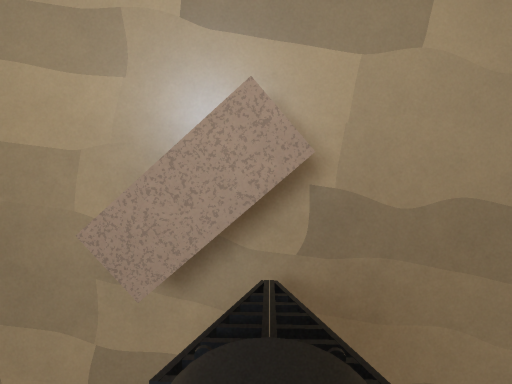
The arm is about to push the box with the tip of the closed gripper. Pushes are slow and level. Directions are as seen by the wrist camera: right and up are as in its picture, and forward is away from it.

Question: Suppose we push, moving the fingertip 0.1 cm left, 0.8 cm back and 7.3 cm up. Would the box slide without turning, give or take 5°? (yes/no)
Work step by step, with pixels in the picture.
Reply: The push goes from (269, 288) to (268, 154).
In the picture, it goes mostly up.
The center of mass is at (201, 190). Projected to the push's height, it's at (196, 192).
The push's line passes right of the center of mass.
Pushing up, right of the center of mass, turns it counterclockwise.
Answer: no
